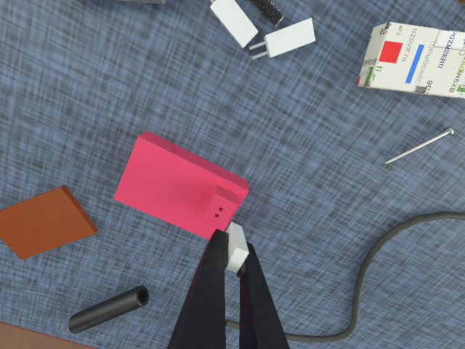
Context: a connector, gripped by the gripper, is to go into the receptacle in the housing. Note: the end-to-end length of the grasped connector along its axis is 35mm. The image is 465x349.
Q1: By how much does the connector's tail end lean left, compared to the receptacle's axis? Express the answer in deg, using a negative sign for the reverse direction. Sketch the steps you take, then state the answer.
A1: Tip at (230,224)
30 mm back along its center line: (235,254)
If it were straight, that would be at (231,263)
The difference has a component of 4.0 px right
At about 2.2 px/mm, that's 4.0 / 2.2 = 1.8 mm
Its tail end leans asin(1.8 / 30) = 3° that way, so its tip points left
Answer: -3
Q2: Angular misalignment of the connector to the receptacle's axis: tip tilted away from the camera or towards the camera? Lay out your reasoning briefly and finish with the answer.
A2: If it were straight, the connector would be seen about 35° from end-on
It's seen about 26° from end-on
Its tail end leans 35 - 26 = 9° towards the camera, so its tip points away from the camera
Answer: Away
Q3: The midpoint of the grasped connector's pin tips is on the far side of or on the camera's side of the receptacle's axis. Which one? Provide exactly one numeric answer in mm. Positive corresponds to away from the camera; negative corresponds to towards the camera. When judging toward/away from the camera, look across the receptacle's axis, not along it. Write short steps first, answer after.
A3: Tip at (230,224), receptacle at (218,212)
Gap along the axis ≈ 5.9 mm
Pushed straight in, it lands at (230,218)
Its miss has a component of 5.7 px away from the camera
Scale that way ≈ 1.42 px/mm
Offset = 5.7 / 1.42 = 4.0 mm
Answer: 4.0
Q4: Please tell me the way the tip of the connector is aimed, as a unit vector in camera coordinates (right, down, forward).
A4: [-0.09, -0.23, 0.97]
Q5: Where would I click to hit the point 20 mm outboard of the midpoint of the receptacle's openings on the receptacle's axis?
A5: (217,233)
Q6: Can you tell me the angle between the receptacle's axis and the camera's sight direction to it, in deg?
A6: 32°
